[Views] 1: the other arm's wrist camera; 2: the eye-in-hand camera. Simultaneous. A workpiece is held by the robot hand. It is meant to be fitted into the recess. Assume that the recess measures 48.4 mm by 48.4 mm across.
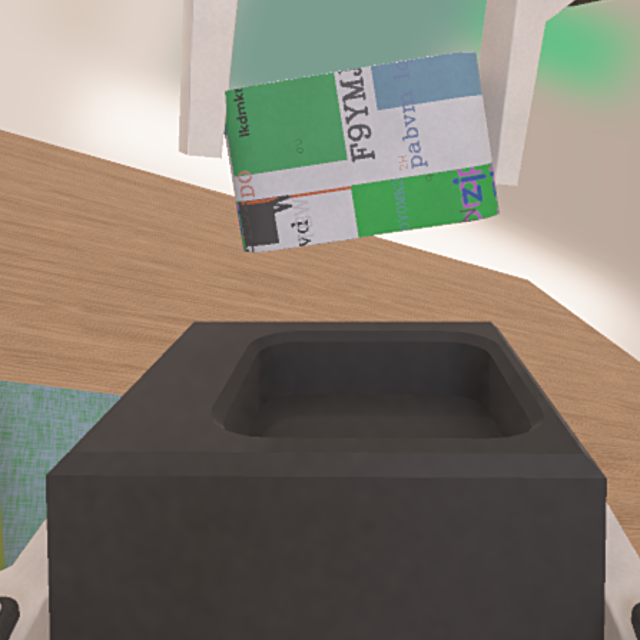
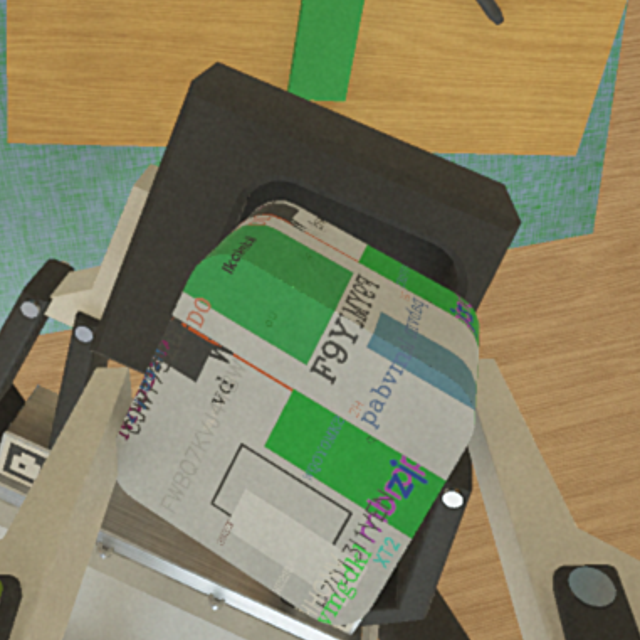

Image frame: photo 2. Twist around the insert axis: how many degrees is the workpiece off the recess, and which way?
2°, clockwise
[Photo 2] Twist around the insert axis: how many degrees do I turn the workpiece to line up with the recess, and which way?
2°, counterclockwise
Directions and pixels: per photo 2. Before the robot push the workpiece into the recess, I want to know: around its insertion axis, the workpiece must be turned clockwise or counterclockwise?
Counterclockwise
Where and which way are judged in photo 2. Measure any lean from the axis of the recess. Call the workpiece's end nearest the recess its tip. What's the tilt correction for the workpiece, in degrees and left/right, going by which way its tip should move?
8° left
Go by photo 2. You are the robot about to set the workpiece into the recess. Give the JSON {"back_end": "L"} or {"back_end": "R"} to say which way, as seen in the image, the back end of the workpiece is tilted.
{"back_end": "L"}
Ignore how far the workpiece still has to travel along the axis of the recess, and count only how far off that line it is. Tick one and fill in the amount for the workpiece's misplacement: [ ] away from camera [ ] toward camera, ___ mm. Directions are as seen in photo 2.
Toward camera, 8 mm
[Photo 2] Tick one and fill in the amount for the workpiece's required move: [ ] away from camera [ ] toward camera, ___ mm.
Away from camera, 8 mm
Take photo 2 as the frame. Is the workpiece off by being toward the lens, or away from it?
Toward the lens, 8 mm.
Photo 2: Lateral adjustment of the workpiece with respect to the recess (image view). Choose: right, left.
Left
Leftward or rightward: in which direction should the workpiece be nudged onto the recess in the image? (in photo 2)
Leftward
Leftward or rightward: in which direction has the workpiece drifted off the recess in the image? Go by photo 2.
Rightward
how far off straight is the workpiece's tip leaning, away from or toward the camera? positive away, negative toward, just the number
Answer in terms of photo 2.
+2°
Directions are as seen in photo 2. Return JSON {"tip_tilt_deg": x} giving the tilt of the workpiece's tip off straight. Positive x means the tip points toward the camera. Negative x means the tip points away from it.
{"tip_tilt_deg": -2}
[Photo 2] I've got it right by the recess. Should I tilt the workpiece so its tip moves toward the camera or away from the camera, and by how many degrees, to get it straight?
Tip toward the camera, 2°
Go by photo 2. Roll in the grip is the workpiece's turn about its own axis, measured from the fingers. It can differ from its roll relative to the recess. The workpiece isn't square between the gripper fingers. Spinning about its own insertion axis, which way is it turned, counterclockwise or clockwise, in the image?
clockwise
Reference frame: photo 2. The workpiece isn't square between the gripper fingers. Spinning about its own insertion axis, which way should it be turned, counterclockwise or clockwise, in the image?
counterclockwise
